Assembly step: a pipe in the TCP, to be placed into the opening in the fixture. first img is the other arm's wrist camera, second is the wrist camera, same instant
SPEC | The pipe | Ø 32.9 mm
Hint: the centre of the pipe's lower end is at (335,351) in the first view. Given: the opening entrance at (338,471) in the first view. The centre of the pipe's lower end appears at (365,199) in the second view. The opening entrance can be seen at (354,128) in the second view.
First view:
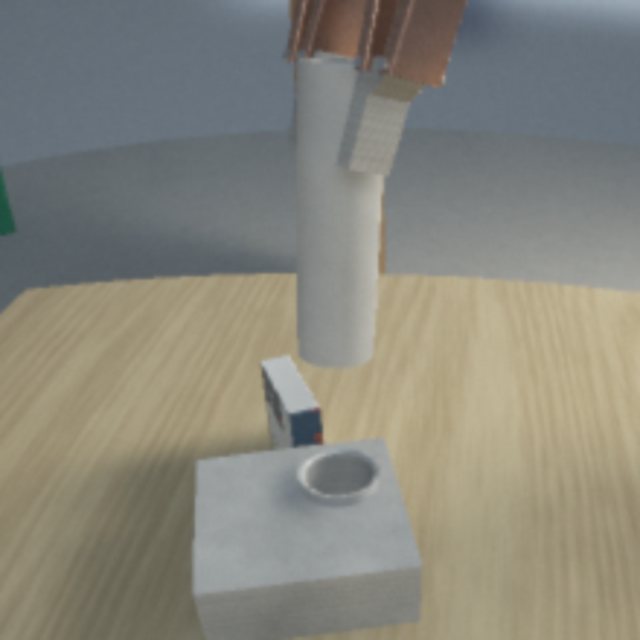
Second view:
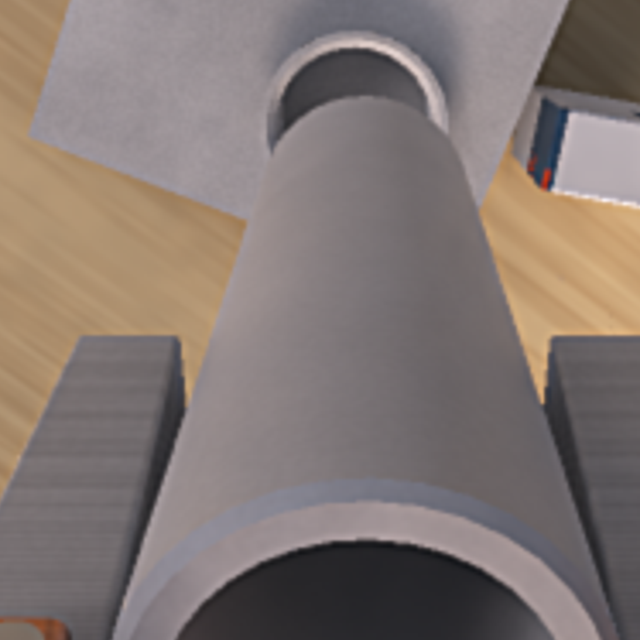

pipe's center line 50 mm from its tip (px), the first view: (338,242)
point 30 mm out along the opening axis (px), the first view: (335,419)
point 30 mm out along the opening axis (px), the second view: (353,149)
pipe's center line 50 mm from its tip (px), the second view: (365,308)
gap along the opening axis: 64 mm
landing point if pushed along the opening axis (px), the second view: (364,144)
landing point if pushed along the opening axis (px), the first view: (342,466)

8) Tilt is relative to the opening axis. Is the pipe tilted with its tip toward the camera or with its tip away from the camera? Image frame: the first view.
It's tilted 1.9° with its tip toward the camera.

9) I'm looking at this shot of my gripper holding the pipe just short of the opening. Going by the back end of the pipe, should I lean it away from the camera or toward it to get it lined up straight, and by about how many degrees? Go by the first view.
Toward the camera, 1.9°

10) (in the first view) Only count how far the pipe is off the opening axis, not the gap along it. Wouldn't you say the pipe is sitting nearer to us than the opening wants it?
No

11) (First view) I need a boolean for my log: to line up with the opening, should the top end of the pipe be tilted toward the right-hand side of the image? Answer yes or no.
no

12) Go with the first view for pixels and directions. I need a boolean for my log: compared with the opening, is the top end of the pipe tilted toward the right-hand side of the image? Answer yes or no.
yes

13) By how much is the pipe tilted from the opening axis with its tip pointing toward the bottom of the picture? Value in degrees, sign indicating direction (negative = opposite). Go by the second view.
-4.5

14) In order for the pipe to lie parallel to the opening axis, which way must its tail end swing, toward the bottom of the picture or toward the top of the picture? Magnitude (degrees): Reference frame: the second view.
up, 4.5 deg
